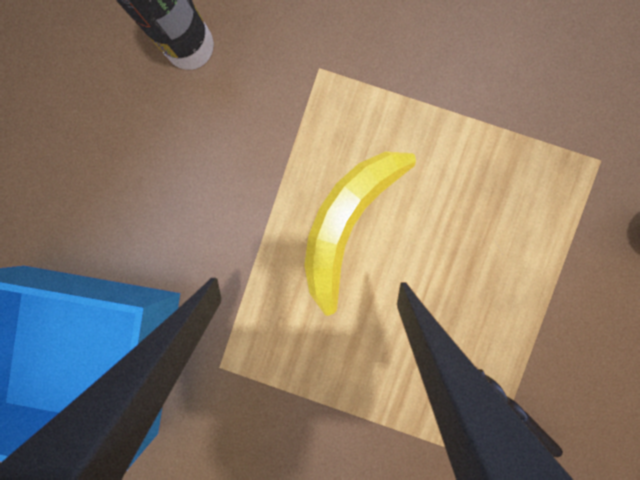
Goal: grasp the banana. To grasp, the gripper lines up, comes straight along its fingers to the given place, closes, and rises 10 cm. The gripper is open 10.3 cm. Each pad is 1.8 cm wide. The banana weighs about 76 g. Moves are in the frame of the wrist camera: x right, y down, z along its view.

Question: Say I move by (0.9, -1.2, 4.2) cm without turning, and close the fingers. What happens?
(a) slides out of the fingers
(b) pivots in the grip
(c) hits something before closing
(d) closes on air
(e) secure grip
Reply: d
